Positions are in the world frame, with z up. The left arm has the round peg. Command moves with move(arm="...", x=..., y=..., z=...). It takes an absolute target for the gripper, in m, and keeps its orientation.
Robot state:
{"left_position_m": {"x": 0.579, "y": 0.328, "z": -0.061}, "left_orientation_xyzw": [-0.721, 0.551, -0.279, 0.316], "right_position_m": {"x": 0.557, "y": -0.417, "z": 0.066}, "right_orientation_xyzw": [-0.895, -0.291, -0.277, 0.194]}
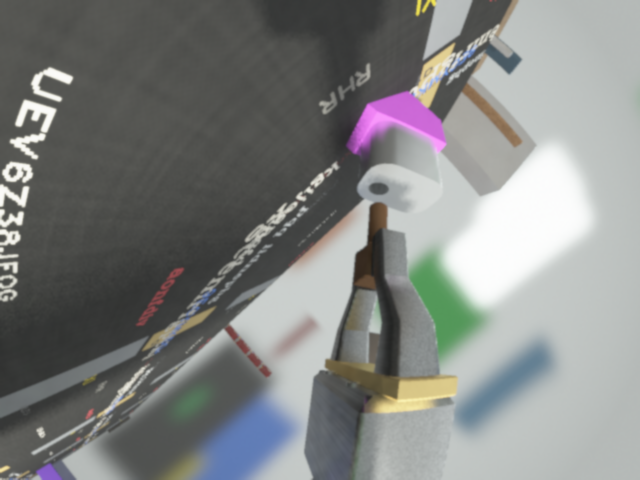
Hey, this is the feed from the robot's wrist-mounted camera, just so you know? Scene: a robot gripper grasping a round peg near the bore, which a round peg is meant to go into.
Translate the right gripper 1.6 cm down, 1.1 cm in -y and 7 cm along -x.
move(arm="right", x=0.487, y=-0.428, z=0.050)

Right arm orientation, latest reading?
[-0.895, -0.291, -0.277, 0.194]
